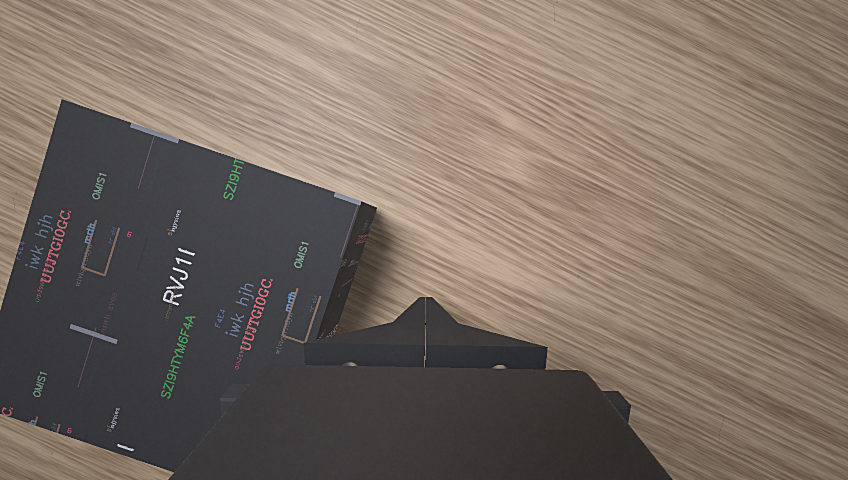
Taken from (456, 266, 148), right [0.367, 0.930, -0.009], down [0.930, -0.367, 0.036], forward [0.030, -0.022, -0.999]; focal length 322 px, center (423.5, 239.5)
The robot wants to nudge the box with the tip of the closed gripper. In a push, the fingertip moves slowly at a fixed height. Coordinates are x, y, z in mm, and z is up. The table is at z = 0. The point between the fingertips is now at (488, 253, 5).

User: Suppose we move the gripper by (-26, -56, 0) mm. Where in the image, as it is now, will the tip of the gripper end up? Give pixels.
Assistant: (289, 295)

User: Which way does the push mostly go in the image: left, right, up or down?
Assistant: left

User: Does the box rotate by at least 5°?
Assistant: No
